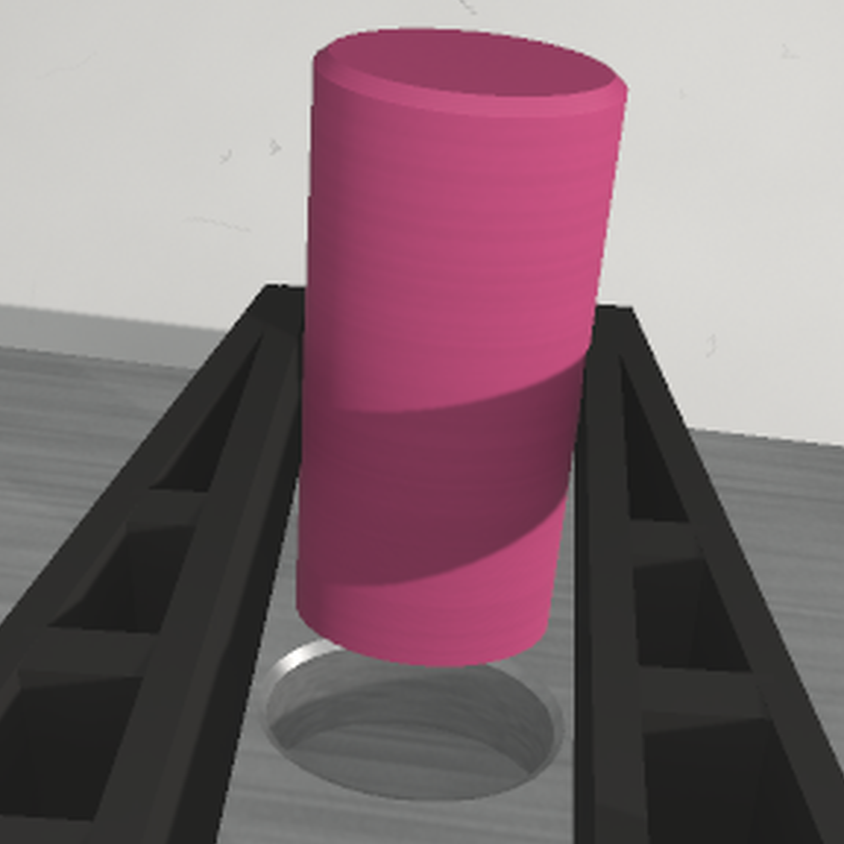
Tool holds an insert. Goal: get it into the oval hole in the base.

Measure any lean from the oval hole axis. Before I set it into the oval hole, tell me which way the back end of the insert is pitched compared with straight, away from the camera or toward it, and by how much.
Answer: Toward the camera by 2°

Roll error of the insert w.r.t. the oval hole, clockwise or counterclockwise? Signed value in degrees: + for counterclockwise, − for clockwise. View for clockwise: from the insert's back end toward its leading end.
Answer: 3

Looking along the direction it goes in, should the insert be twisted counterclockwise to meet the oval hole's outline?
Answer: No.

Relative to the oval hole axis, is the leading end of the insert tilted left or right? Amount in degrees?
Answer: 1° left

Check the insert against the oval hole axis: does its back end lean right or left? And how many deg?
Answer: 1° right

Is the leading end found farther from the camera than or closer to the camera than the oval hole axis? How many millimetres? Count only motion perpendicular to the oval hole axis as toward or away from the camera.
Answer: 4.5 mm farther

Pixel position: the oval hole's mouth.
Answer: (410, 711)

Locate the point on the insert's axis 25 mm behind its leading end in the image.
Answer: (437, 439)

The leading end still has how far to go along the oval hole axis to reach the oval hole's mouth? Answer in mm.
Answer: 8.3 mm

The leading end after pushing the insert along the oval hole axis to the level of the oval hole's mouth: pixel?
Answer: (417, 672)

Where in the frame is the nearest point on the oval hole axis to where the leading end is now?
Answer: (413, 655)
